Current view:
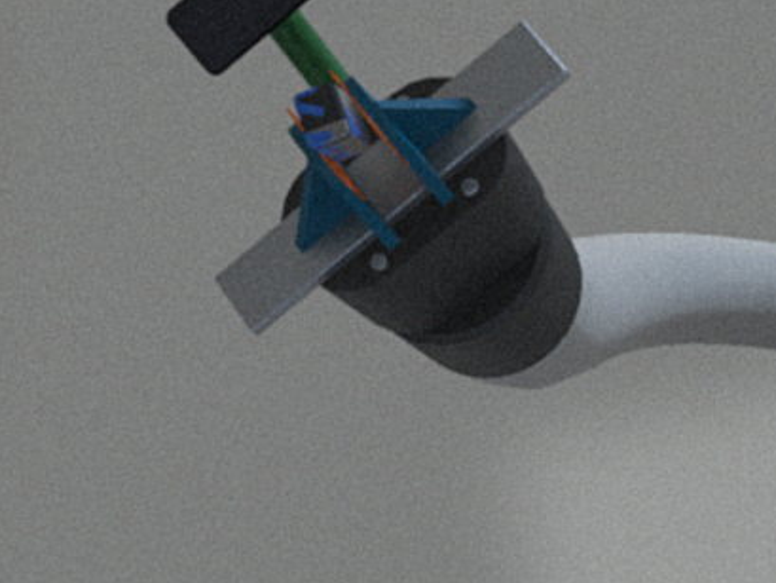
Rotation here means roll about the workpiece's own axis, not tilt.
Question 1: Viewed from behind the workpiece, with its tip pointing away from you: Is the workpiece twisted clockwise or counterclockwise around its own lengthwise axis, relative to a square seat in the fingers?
counterclockwise
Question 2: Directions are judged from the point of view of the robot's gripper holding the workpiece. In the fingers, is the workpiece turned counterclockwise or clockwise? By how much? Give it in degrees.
counterclockwise, 20°
